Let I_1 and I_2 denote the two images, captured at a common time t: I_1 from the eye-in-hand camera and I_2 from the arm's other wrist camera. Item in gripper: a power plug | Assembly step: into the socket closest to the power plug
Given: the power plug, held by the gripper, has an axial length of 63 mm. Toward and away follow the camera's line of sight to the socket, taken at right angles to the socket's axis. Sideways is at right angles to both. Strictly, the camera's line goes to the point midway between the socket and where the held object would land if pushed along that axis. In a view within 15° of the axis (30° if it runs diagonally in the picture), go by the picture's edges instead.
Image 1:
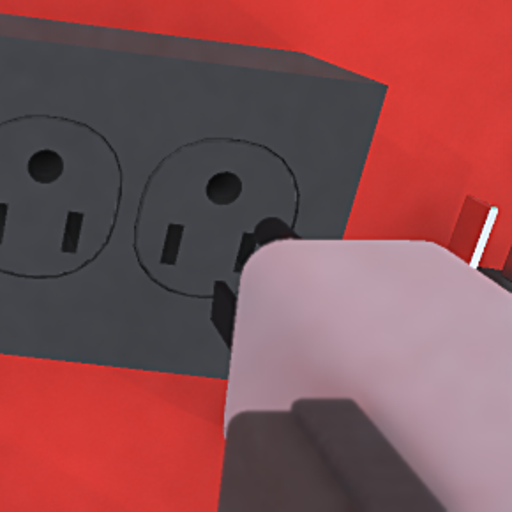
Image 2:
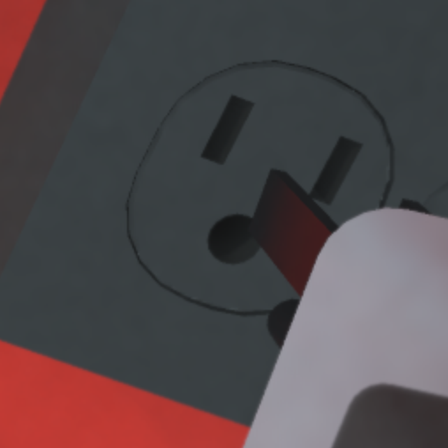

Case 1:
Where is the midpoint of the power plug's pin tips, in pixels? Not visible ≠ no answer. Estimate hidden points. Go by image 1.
(264, 267)
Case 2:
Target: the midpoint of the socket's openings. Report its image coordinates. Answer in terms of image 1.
(215, 221)
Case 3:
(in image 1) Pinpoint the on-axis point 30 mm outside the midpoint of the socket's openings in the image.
(309, 327)
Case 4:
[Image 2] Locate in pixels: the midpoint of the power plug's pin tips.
(311, 263)
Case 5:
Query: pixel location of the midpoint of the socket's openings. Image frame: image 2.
(259, 192)
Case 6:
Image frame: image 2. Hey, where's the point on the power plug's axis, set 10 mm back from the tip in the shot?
(365, 326)
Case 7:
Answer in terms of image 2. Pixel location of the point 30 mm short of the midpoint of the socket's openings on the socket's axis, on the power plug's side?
(406, 366)
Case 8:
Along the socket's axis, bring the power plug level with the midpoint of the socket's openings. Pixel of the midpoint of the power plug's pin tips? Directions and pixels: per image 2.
(249, 188)
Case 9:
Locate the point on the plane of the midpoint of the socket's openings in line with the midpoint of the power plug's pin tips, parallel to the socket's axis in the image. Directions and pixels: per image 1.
(222, 221)
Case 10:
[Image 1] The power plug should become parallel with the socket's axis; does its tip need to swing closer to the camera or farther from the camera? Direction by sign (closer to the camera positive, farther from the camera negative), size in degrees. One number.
1
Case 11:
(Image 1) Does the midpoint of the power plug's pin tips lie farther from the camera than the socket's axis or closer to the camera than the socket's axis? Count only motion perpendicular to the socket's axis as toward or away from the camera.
Farther
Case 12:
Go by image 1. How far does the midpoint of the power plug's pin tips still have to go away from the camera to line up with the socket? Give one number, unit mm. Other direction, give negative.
-0.9
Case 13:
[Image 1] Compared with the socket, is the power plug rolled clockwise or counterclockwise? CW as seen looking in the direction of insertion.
Counterclockwise
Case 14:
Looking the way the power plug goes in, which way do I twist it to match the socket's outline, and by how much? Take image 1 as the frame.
Clockwise, 7°
